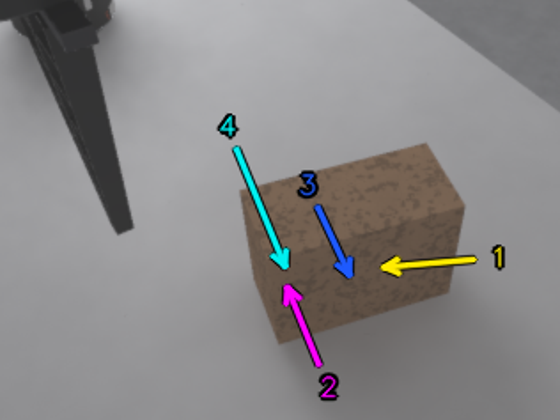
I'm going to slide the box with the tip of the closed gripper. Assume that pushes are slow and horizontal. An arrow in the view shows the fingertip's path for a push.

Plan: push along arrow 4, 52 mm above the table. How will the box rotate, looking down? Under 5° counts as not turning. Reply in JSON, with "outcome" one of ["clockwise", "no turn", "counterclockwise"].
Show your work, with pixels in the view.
The push goes from (236, 148) to (284, 266).
In the view, it goes mostly down.
The center of mass is at (351, 245). Projected to the push's height, it's at (351, 223).
The push's line passes left of the center of mass.
Pushing down, left of the center of mass, turns it counterclockwise.
Answer: {"outcome": "counterclockwise"}
